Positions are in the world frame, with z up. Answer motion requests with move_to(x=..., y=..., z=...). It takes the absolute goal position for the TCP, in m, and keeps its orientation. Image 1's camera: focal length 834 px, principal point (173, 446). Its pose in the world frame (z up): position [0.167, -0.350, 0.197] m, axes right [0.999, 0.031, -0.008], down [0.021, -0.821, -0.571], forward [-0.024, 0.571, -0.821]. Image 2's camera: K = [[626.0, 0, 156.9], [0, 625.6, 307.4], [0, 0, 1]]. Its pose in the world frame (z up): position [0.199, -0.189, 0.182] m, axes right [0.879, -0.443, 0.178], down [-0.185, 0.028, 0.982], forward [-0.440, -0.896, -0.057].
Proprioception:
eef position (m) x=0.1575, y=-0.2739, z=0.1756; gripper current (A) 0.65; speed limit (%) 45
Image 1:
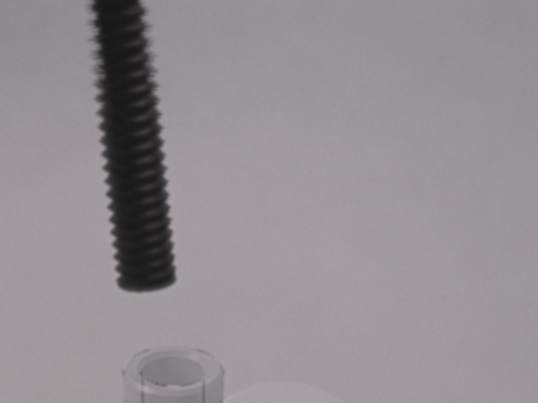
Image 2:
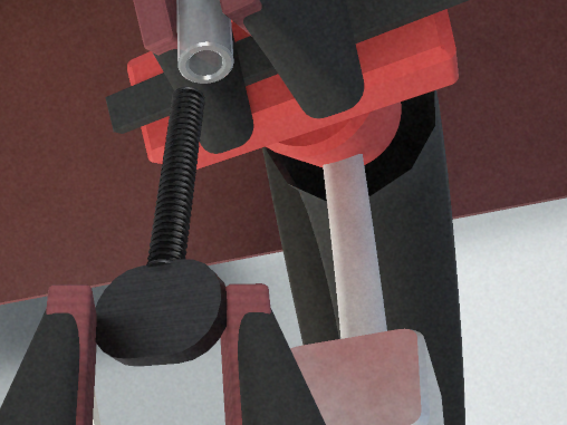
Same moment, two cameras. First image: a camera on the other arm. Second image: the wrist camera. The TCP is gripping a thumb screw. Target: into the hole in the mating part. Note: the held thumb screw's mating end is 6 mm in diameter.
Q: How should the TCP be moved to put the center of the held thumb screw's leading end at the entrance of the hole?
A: move_to(x=0.1601, y=-0.2788, z=0.1690)
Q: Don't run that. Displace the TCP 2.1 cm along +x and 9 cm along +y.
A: move_to(x=0.1785, y=-0.1839, z=0.1756)
